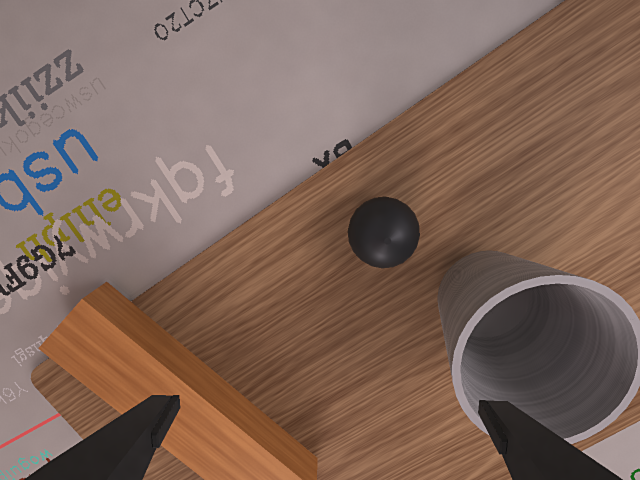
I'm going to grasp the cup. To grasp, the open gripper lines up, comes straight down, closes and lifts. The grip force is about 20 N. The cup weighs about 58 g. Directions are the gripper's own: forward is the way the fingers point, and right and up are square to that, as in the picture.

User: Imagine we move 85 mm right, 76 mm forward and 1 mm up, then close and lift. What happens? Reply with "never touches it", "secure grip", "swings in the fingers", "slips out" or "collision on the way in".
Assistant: secure grip

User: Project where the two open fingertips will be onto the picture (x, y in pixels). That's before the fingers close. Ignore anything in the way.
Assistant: (405, 310) and (609, 313)

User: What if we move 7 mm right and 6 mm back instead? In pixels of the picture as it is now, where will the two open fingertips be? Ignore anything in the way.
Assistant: (196, 412) and (506, 417)

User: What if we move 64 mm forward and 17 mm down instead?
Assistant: (225, 353) and (432, 357)

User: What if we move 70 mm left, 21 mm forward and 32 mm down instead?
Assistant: (25, 438) and (272, 443)

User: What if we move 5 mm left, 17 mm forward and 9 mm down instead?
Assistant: (184, 396) and (448, 401)
